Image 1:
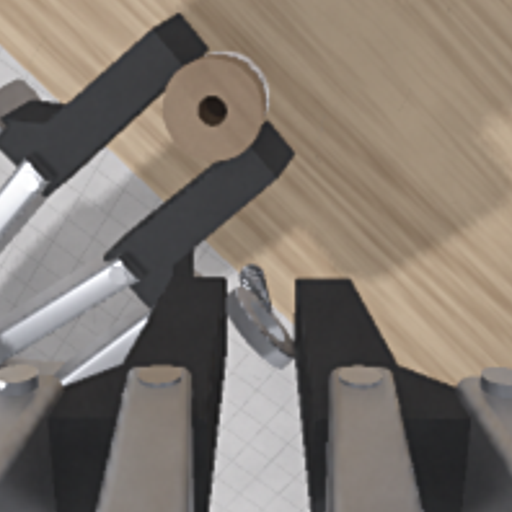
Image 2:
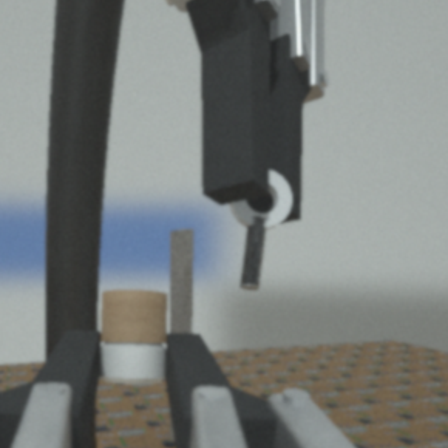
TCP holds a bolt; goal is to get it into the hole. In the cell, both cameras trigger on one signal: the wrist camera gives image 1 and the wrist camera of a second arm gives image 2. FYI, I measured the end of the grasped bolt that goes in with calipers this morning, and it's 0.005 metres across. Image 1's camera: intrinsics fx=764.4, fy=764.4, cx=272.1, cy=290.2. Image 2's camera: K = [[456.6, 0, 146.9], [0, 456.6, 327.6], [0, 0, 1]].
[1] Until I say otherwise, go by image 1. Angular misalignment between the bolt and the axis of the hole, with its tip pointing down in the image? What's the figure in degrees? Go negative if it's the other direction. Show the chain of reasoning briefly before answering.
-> Tip at [251, 275]
30 mm back along its center line: [264, 347]
If it were straight, that would be at [237, 339]
The difference has a component of 7.5 px down in the image
At about 5.9 px/mm, that's 7.5 / 5.9 = 1.3 mm
Its rear end leans asin(1.3 / 30) = 2° that way, so its tip points up in the image
Answer: -2

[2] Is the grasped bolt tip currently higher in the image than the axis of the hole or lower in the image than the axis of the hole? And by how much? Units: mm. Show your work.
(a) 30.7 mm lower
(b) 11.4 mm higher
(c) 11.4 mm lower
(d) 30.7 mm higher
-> Tip at [251, 275], hole at [212, 111]
Gap along the axis ≈ 0.5 mm
Pushed straight in, it lands at [251, 274]
Its miss has a component of 163.2 px down in the image
Scale that way ≈ 5.31 px/mm
Offset = 163.2 / 5.31 = 30.7 mm
Answer: a

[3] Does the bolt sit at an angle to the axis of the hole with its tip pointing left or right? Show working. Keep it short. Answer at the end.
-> Tip at [251, 275]
30 mm back along its center line: [264, 347]
If it were straight, that would be at [237, 339]
The difference has a component of 27.1 px right
At about 6.45 px/mm, that's 27.1 / 6.45 = 4.2 mm
Its rear end leans asin(4.2 / 30) = 8° that way, so its tip points left
Answer: left

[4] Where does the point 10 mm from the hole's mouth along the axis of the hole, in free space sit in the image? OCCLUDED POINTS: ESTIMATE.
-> [204, 118]

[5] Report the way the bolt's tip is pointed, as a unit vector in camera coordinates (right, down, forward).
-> [-0.09, -0.39, 0.92]

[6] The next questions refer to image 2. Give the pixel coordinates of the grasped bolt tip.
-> [249, 288]

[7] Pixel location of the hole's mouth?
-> [134, 293]

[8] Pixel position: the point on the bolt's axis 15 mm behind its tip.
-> [256, 229]

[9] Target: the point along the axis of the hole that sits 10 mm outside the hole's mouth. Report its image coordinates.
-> [135, 257]

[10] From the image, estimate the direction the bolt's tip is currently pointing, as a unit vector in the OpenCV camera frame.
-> [-0.15, 0.98, -0.13]

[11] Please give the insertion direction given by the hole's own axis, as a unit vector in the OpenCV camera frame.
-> [-0.03, 1.00, -0.04]

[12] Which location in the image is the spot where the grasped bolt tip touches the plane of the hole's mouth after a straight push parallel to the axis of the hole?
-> [249, 290]

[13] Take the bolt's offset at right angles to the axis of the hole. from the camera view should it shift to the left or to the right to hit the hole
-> to the left

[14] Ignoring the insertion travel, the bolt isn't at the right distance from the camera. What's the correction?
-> Move it farther from the camera.

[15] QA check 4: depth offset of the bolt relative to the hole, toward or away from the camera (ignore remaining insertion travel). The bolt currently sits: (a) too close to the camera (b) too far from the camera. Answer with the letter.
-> a

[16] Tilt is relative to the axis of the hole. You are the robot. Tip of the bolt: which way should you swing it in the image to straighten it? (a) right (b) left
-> a
